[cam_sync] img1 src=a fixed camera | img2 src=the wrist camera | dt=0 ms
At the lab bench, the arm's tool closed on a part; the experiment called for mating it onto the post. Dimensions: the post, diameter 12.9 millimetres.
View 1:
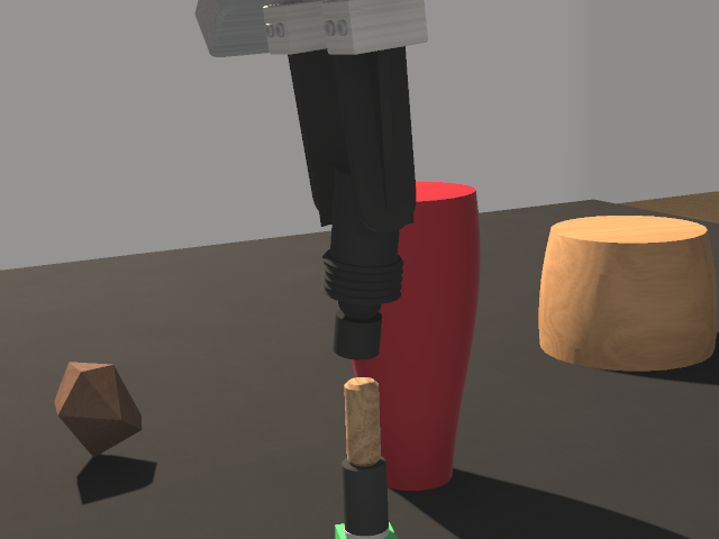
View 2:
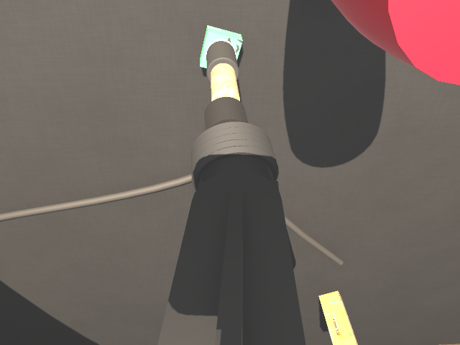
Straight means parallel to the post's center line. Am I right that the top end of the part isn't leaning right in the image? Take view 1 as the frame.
No

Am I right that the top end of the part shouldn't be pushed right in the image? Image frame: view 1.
Yes

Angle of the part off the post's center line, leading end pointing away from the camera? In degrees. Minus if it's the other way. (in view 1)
5

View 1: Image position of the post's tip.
[361, 381]

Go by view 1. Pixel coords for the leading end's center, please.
[356, 351]

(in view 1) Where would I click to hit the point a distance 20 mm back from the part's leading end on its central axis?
[360, 300]

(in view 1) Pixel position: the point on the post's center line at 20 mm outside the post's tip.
[359, 329]

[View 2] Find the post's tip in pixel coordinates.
[226, 103]

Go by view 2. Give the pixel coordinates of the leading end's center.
[224, 113]

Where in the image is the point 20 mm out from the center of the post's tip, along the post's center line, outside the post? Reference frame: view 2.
[228, 127]

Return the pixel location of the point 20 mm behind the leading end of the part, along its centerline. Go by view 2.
[230, 146]

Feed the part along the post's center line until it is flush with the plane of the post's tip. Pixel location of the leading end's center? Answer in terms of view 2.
[223, 100]

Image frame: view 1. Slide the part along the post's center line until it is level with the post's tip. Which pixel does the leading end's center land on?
[357, 380]
